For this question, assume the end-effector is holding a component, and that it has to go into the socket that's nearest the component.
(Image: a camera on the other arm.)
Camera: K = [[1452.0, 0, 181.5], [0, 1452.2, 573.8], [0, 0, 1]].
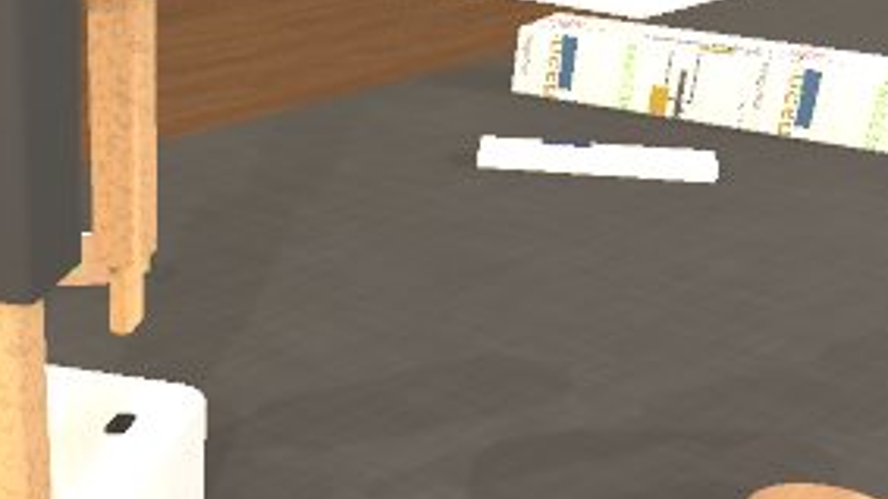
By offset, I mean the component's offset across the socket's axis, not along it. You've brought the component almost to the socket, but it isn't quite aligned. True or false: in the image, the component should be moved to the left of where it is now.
True
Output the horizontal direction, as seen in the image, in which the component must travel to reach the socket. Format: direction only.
left
